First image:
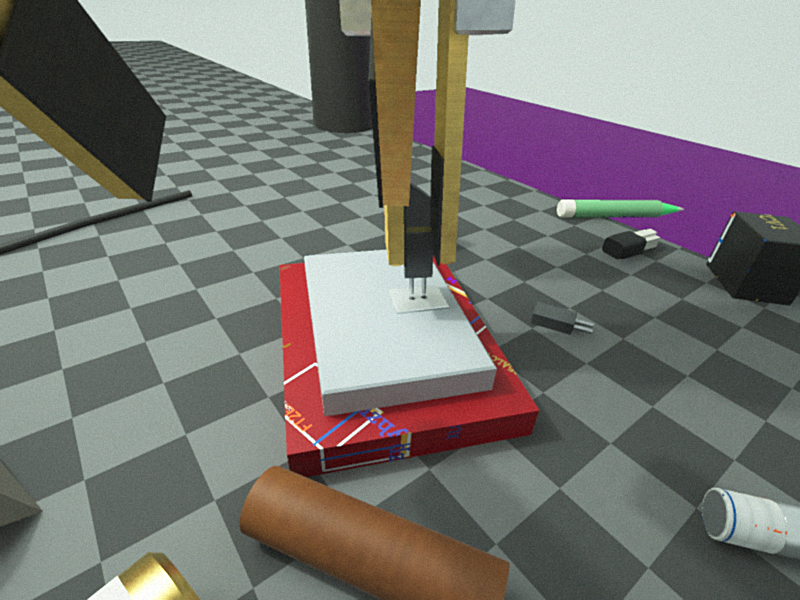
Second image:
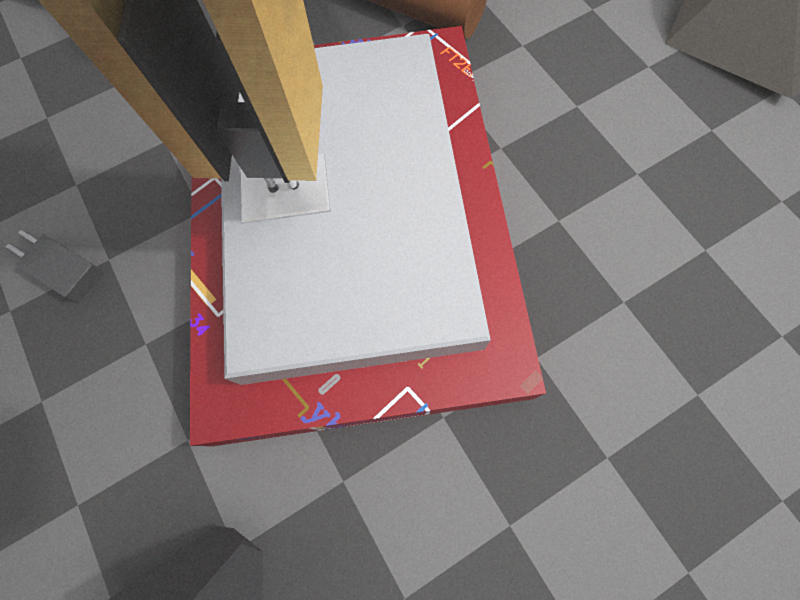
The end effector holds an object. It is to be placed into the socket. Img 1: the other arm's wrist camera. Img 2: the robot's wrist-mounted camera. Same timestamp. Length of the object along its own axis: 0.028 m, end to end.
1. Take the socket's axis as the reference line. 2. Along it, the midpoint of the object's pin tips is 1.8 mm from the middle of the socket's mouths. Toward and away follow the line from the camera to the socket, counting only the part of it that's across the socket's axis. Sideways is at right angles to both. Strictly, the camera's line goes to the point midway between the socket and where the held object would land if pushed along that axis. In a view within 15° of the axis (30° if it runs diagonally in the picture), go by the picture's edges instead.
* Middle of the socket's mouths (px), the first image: [418, 297]
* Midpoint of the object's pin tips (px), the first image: [417, 293]
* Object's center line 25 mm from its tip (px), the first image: [418, 236]
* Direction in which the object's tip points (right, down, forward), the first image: [0.00, 0.85, 0.52]
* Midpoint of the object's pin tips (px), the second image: [282, 184]
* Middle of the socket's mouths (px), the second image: [283, 185]
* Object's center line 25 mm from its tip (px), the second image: [251, 123]
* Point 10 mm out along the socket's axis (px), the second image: [271, 162]
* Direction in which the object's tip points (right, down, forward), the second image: [-0.02, 0.24, 0.97]
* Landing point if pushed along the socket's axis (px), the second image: [284, 187]
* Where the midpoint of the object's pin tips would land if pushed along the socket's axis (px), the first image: [417, 296]
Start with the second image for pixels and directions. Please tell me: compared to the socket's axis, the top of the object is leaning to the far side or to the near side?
Near side
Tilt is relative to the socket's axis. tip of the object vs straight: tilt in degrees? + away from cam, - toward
+5°
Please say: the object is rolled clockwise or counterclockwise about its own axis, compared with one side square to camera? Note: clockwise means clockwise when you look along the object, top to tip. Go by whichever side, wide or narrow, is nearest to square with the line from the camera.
Clockwise
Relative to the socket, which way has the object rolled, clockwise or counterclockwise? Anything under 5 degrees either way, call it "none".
Clockwise
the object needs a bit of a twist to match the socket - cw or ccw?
ccw
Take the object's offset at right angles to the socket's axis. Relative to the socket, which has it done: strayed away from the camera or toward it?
toward
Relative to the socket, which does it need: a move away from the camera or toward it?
away
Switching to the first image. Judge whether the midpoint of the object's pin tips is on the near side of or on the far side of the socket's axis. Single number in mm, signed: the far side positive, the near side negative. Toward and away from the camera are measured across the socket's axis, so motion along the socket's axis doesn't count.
0.5
